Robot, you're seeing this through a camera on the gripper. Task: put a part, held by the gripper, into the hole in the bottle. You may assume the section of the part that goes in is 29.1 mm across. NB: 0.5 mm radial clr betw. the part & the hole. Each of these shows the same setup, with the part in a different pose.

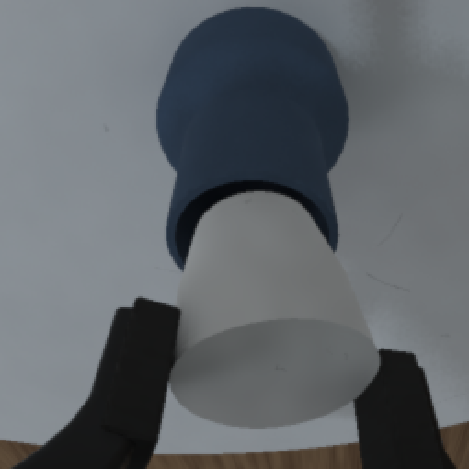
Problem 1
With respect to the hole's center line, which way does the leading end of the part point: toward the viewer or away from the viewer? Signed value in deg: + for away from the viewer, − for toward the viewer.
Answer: -1.5
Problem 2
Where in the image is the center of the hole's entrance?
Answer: [252, 242]

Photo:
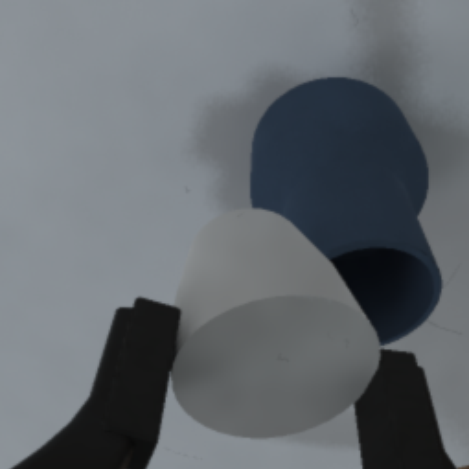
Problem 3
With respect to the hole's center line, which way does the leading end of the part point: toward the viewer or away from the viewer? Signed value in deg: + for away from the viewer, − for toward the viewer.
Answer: 4.5
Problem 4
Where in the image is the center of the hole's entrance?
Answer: [366, 300]

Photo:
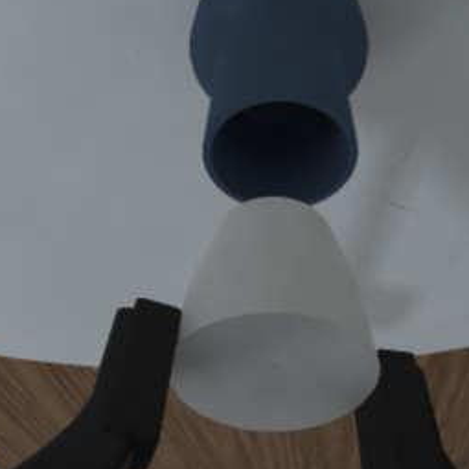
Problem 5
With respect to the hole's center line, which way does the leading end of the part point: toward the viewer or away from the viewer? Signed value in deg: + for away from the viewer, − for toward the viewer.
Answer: 9.7
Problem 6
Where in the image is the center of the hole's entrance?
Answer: [280, 158]

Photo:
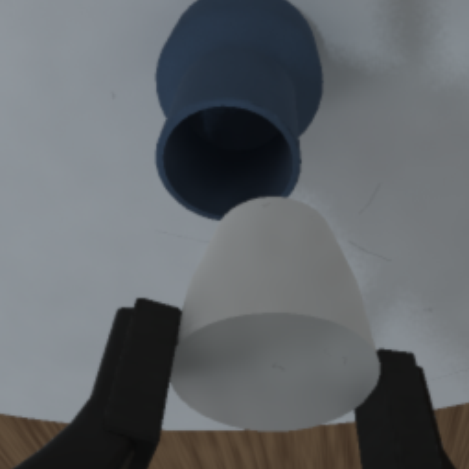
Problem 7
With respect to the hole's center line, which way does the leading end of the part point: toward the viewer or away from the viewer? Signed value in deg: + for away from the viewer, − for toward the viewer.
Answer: 0.0
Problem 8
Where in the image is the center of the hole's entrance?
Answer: [227, 164]

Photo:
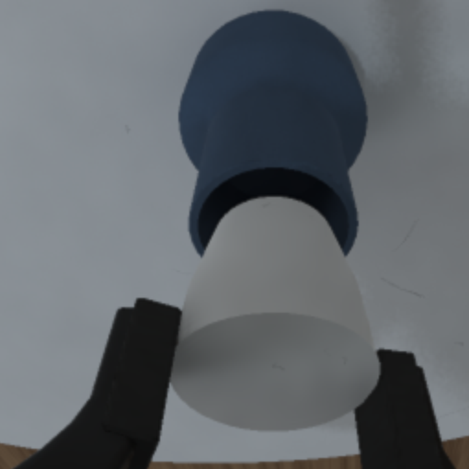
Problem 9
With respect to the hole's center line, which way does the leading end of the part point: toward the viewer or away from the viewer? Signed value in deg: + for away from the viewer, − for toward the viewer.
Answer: 0.0
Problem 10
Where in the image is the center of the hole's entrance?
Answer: [273, 230]

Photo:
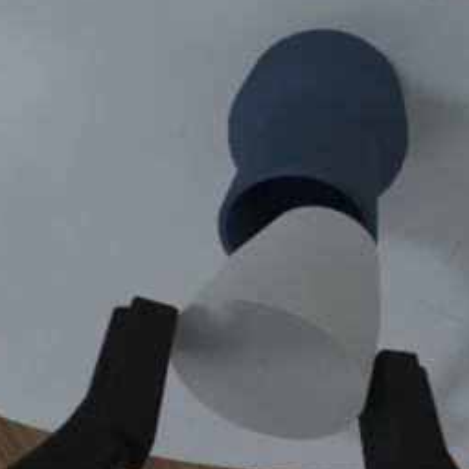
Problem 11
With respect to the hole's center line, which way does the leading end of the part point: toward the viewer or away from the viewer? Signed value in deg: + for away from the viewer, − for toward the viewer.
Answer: 1.1
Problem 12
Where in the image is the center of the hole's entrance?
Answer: [296, 236]

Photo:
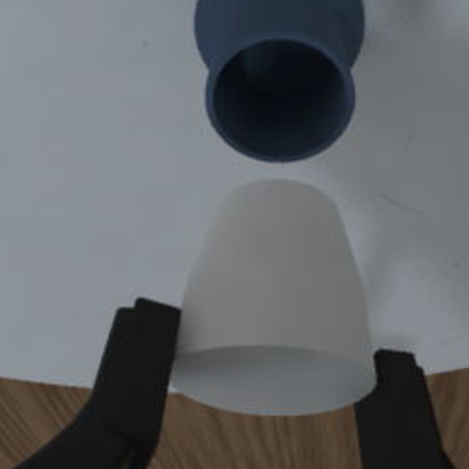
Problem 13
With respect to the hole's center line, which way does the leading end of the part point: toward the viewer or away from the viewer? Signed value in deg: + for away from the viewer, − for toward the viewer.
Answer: -11.6
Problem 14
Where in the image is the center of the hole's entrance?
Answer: [280, 101]

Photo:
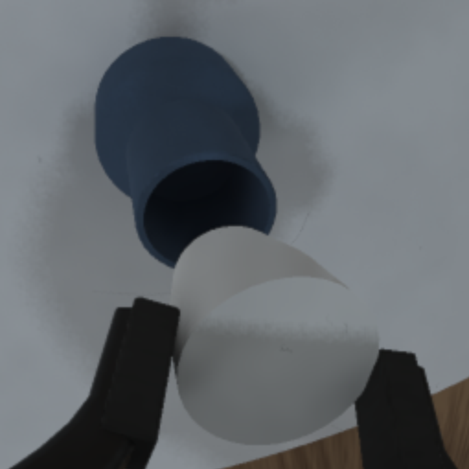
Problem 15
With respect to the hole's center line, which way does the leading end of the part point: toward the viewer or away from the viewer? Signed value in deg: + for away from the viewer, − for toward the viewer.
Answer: 12.7
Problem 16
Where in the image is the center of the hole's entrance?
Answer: [207, 216]
